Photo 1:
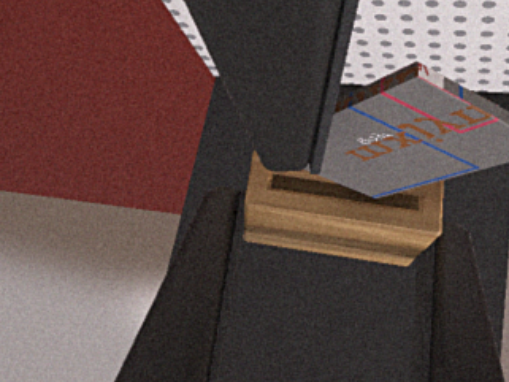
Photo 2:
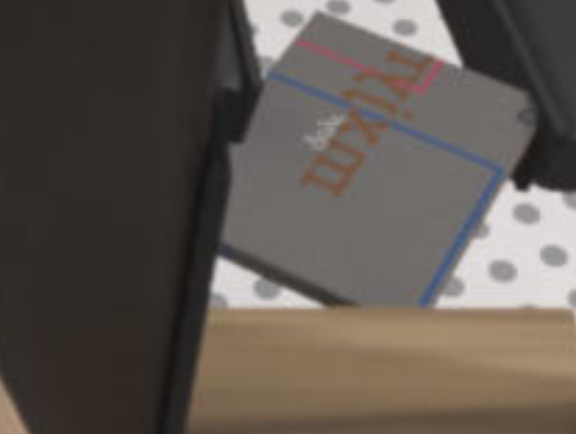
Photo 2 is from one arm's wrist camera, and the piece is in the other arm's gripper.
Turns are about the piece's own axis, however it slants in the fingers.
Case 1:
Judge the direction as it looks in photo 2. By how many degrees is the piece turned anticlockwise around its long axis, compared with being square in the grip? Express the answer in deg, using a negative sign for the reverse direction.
12
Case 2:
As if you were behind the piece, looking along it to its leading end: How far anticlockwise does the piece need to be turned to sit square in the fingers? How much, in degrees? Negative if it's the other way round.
12
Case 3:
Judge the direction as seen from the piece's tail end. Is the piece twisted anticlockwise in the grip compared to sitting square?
no
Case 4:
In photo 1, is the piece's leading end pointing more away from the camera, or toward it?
away
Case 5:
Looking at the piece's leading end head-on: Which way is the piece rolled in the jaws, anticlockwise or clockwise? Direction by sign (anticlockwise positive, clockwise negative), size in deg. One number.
12
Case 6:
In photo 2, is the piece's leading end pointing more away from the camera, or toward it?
toward
